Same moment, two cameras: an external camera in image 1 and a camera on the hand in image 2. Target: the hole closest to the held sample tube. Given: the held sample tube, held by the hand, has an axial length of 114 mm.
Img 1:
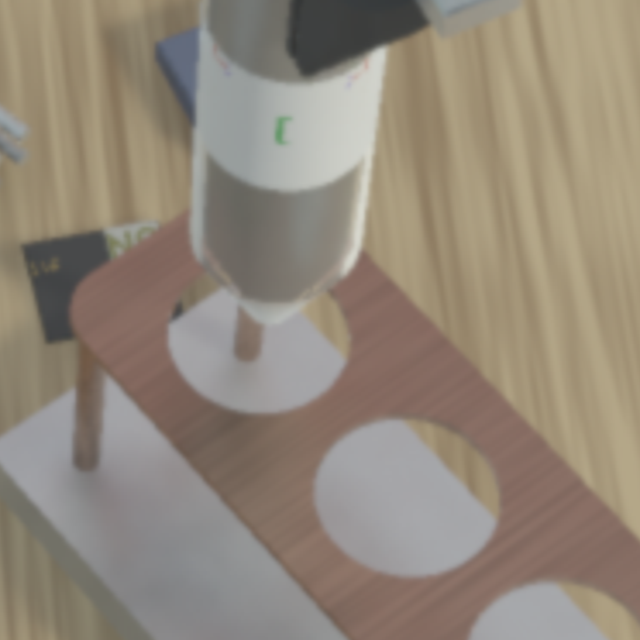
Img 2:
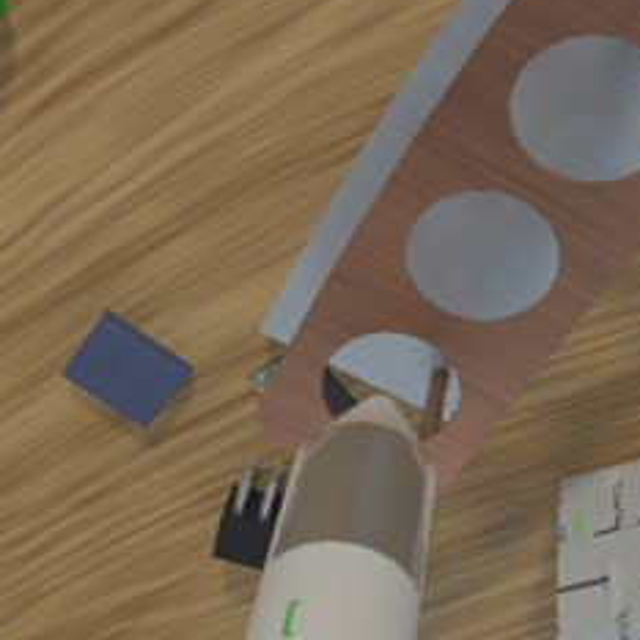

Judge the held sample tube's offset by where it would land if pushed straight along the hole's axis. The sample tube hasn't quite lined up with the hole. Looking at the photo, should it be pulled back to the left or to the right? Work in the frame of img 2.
It should be pulled back to the right.
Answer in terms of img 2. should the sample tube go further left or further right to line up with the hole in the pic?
further right
